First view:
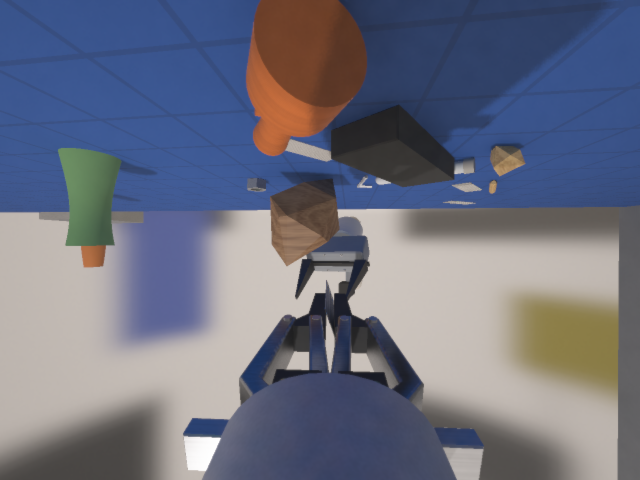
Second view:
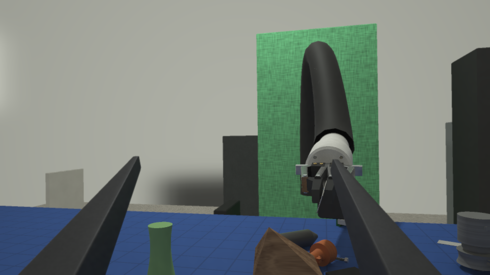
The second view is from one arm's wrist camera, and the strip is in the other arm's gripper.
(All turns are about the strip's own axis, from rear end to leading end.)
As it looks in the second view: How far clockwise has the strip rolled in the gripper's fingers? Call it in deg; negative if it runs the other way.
18
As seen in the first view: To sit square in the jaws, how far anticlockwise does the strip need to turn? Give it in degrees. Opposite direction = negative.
-18
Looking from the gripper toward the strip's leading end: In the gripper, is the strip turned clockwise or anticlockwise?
anticlockwise
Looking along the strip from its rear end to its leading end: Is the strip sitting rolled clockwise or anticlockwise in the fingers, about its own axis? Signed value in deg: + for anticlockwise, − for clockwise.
18
